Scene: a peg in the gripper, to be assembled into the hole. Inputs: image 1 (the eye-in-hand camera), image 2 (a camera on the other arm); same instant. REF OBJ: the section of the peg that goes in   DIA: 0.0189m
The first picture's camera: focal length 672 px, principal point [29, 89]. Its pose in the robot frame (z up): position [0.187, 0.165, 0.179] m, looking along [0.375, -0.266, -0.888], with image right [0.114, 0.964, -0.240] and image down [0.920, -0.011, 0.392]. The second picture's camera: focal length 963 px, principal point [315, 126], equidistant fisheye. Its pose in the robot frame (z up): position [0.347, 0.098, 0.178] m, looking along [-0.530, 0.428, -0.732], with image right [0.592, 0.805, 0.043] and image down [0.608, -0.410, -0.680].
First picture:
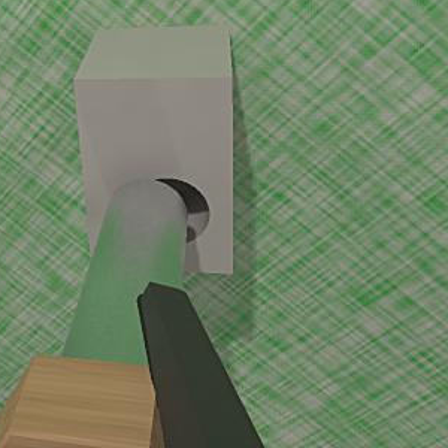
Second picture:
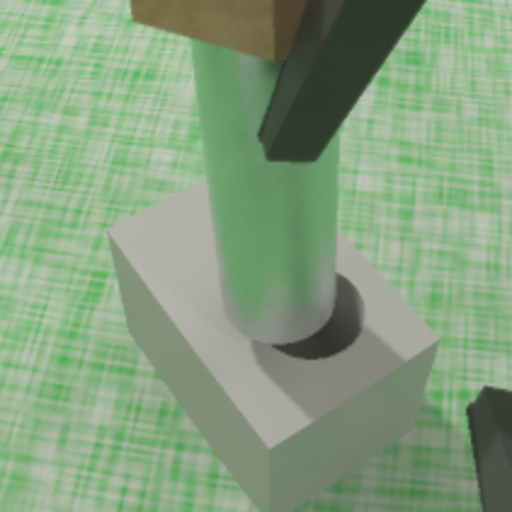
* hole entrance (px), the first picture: [169, 212]
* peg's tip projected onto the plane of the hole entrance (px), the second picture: [278, 314]
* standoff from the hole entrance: 3.5 mm
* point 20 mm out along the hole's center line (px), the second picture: [315, 243]
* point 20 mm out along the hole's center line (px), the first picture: [164, 263]

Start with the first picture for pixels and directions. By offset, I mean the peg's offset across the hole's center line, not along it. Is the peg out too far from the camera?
No

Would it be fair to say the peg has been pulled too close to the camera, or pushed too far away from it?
pulled

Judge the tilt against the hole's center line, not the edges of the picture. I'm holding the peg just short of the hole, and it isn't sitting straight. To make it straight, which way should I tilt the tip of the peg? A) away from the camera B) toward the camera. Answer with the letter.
B
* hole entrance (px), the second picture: [310, 311]
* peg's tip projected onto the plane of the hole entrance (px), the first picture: [149, 202]

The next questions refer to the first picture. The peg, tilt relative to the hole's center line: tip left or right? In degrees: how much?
right, 1°

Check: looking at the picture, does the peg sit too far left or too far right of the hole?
Too far left
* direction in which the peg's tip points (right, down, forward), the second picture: [0.00, 0.71, 0.70]
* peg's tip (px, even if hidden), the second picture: [279, 303]
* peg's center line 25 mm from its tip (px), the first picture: [135, 271]
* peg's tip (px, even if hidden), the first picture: [147, 210]
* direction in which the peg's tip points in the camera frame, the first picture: [0.26, -0.34, 0.91]
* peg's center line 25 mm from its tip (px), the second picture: [274, 207]
